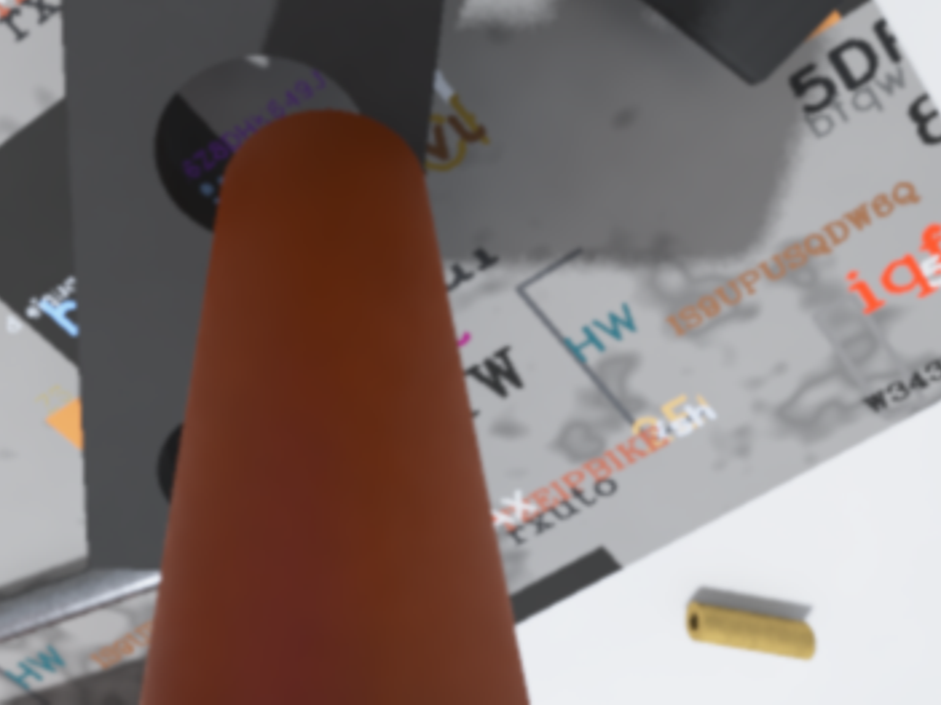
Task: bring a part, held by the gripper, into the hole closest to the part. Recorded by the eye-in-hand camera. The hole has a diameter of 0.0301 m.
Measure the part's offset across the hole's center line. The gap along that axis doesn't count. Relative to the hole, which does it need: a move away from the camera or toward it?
toward
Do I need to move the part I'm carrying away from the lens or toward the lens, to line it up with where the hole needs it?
I need to move it toward the lens.
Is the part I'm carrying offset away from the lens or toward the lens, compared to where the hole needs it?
It's offset away from the lens.
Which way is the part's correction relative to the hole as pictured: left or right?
Left
